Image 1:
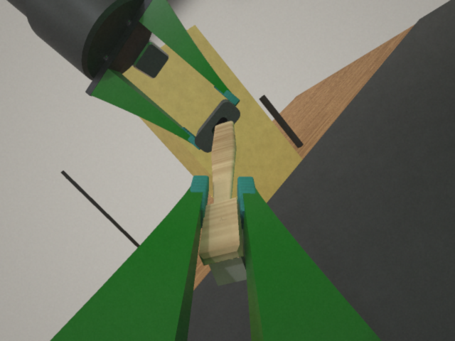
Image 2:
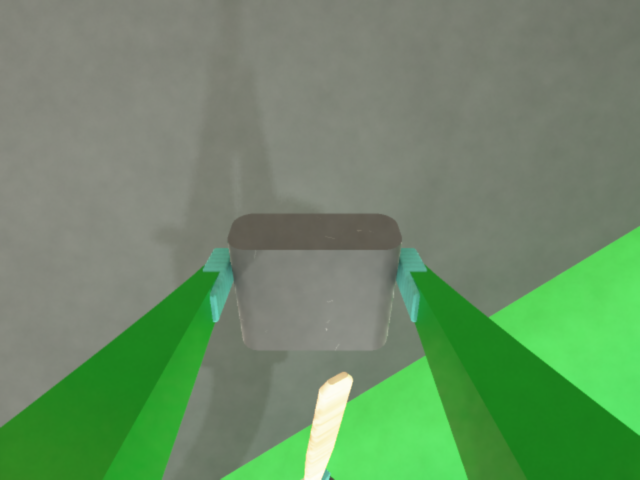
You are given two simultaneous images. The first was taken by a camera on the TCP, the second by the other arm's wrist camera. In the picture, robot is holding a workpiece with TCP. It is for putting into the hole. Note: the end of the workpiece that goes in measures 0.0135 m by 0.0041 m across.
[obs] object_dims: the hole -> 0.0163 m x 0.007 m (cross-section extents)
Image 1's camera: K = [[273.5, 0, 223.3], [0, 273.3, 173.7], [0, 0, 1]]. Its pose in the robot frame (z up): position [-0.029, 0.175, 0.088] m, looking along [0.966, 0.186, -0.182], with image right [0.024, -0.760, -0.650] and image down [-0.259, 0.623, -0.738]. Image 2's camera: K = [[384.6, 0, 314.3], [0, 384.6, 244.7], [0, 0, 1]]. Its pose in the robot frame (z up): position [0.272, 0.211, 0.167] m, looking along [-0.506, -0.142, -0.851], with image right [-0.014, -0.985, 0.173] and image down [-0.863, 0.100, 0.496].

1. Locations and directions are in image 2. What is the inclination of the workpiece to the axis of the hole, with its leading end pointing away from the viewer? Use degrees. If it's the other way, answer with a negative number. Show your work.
Leading end at (337, 378)
50 mm back along its center line: (321, 446)
If it were straight, that would be at (333, 452)
The difference has a component of 3.9 px away from the viewer
At about 2.38 px/mm, that's 3.9 / 2.38 = 1.6 mm
Its tail end leans asin(1.6 / 50) = 2° that way, so its leading end points toward the viewer
So: -2
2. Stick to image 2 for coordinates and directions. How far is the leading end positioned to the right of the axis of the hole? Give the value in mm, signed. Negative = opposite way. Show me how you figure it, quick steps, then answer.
Leading end at (337, 378), hole at (322, 326)
Gap along the axis ≈ 24.8 mm
Pushed straight in, it lands at (340, 328)
Its miss has a component of 18.5 px to the right
Scale that way ≈ 3.22 px/mm
Offset = 18.5 / 3.22 = 5.7 mm
So: 5.7
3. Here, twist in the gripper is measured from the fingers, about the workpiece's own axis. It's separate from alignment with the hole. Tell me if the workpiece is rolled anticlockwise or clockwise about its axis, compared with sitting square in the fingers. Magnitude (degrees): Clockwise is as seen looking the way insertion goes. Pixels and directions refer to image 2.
19° anticlockwise
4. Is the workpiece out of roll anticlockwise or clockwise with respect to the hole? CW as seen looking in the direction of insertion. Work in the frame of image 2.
clockwise
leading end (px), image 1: (224, 124)
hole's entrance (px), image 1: (219, 126)
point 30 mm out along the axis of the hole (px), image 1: (220, 133)
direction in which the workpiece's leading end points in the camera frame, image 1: [0.01, -0.42, 0.91]
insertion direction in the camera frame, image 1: [-0.03, -0.32, 0.95]
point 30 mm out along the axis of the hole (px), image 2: (321, 385)
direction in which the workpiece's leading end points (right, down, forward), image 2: [0.11, -0.79, -0.60]
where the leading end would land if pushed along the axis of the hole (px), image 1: (223, 119)
